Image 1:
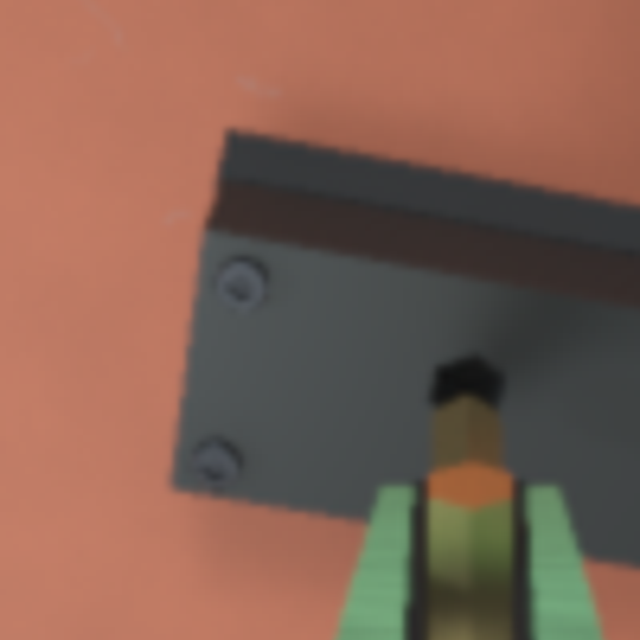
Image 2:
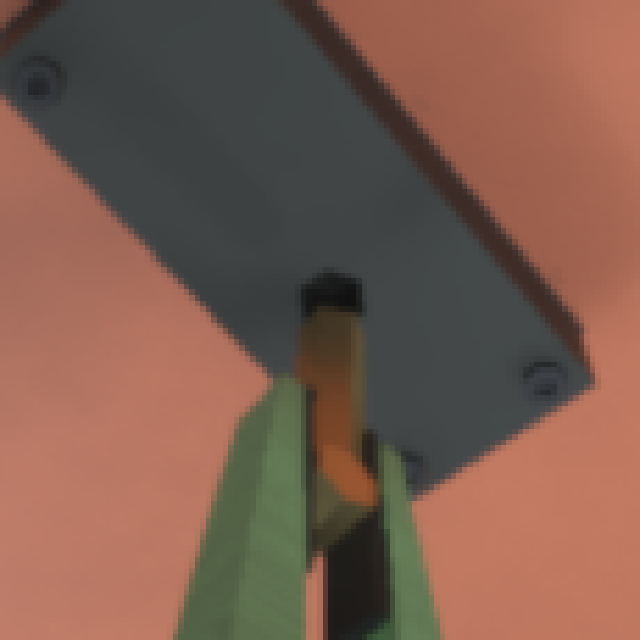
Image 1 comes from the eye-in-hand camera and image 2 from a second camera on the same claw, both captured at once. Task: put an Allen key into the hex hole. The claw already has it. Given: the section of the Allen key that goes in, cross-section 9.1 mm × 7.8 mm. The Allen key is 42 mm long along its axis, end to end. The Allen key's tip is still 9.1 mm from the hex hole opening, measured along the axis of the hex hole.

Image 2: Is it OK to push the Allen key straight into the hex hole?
Not yet. Turn the Allen key 11° clockwise, as seen from its tail end. Then slide it straight in.
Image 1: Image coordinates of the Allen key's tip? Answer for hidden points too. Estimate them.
(466, 427)
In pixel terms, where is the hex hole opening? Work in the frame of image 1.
(467, 391)
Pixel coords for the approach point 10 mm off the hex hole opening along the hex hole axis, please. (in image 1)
(467, 431)
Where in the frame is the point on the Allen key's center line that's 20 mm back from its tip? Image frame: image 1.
(468, 513)
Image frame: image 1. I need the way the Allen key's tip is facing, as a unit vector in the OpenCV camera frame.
[0.00, -0.47, 0.88]
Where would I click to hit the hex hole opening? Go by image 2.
(331, 301)
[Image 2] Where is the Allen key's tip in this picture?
(332, 333)
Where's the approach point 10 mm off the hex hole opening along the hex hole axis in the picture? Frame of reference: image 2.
(331, 336)
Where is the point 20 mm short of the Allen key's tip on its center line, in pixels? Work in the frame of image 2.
(327, 415)
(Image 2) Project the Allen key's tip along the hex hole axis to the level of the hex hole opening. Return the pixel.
(332, 301)
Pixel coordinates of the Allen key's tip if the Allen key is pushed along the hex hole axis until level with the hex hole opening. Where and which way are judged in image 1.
(466, 391)
